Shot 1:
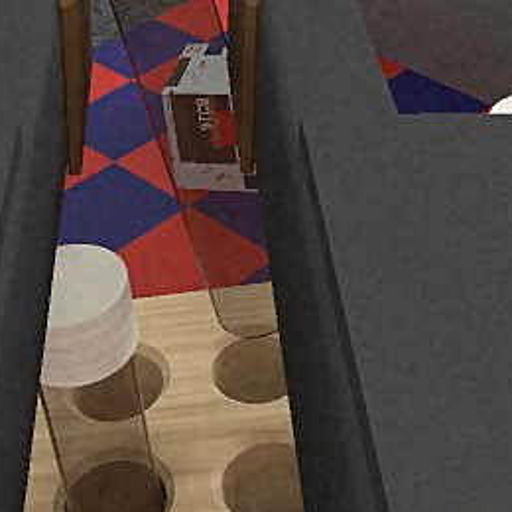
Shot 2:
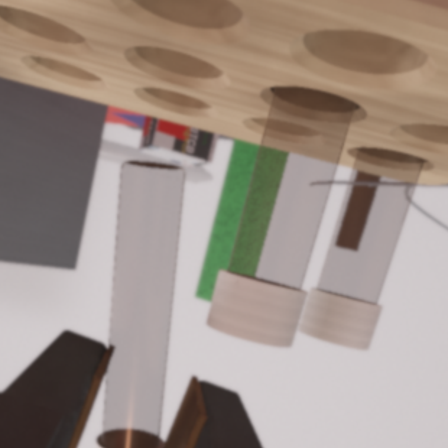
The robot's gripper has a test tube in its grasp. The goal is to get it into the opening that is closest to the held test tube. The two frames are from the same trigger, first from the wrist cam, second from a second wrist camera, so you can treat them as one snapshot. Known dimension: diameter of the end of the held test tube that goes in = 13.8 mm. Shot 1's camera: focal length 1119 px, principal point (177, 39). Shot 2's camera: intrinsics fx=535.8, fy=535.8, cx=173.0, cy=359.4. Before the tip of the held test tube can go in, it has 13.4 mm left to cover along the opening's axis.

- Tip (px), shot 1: (260, 310)
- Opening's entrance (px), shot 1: (256, 362)
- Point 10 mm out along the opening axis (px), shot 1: (250, 316)
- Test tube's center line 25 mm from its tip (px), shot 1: (220, 184)
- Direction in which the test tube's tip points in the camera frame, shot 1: [0.27, 0.86, 0.44]
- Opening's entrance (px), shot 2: (176, 103)
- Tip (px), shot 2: (153, 165)
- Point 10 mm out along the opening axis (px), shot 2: (165, 152)
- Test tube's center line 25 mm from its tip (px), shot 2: (143, 283)
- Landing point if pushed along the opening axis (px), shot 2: (168, 98)
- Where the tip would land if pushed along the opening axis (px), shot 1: (267, 372)
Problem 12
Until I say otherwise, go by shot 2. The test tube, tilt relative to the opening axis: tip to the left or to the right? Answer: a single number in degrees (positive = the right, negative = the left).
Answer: -8
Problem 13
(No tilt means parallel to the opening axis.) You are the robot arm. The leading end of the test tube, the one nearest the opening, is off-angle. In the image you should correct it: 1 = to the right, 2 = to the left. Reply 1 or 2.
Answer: 1
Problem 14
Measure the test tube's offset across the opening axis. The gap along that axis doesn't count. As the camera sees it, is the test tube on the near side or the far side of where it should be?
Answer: the near side
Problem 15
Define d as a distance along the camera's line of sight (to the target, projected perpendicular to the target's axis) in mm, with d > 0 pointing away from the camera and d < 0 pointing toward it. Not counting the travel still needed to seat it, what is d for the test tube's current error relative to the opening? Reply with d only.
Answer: -2.5
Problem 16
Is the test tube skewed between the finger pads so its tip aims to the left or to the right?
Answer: Left
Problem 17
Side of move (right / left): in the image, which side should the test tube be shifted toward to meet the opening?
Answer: Right
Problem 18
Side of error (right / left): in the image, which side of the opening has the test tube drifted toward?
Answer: Left
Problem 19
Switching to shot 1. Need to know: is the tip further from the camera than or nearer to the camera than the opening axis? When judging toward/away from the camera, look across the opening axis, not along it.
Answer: Nearer
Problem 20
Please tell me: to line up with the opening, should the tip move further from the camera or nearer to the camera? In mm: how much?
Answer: Further, 2.6 mm
